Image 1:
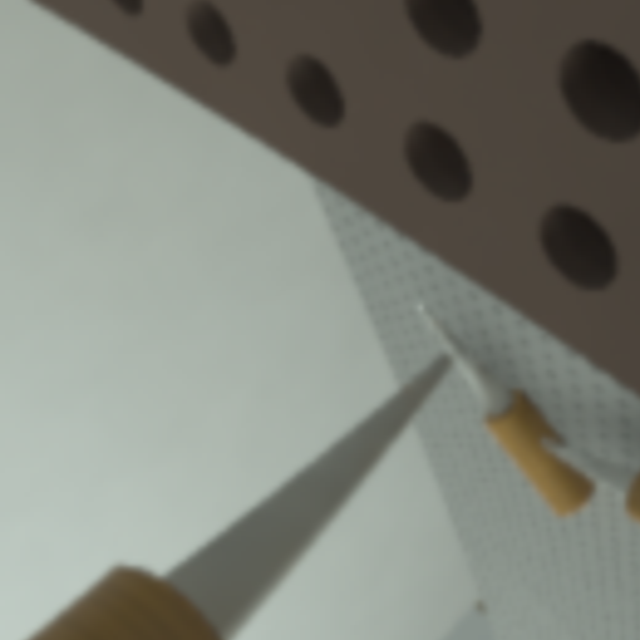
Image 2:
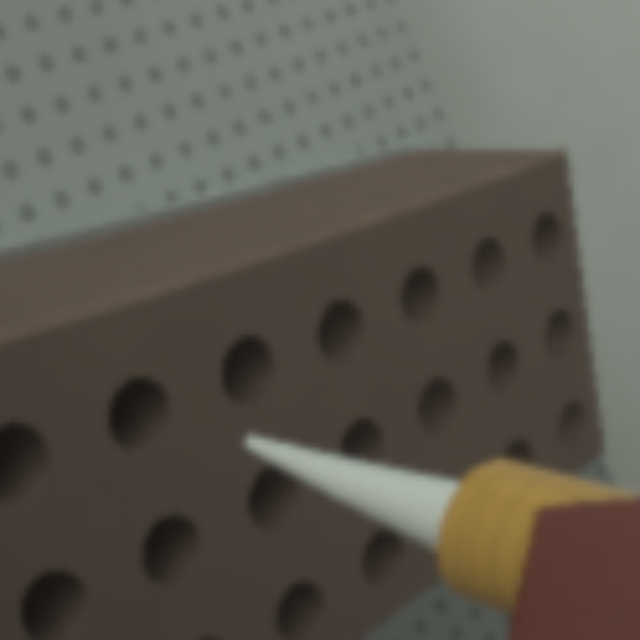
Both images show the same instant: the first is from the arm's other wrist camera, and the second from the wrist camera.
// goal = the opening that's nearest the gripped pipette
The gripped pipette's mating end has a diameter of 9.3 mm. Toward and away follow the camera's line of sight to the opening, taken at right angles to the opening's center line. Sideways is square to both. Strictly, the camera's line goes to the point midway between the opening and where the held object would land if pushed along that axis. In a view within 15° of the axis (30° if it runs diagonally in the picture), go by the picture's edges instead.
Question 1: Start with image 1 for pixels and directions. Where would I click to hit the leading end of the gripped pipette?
[447, 359]
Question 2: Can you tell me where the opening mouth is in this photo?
[577, 248]
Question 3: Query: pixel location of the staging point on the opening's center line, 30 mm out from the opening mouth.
[408, 396]
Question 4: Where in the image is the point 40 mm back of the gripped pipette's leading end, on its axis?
[187, 617]
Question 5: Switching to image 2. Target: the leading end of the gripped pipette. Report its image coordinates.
[251, 443]
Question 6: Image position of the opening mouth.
[140, 415]
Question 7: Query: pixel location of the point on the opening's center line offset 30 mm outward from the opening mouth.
[285, 454]
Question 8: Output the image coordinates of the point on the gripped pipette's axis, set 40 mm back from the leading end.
[476, 526]
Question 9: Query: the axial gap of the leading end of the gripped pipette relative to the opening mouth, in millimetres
23 mm
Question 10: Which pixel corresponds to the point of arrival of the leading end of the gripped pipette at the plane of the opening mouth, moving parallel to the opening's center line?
[142, 413]
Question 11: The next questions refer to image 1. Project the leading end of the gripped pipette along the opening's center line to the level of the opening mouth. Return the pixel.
[574, 247]
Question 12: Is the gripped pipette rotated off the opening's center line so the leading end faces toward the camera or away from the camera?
Away
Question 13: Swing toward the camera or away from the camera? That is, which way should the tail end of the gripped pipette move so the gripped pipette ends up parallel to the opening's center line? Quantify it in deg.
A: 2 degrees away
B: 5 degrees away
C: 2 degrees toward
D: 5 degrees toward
B
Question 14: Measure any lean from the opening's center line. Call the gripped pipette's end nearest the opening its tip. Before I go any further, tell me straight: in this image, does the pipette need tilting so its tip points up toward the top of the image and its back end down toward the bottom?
No
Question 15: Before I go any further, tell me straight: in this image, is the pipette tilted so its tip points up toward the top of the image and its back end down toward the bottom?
Yes
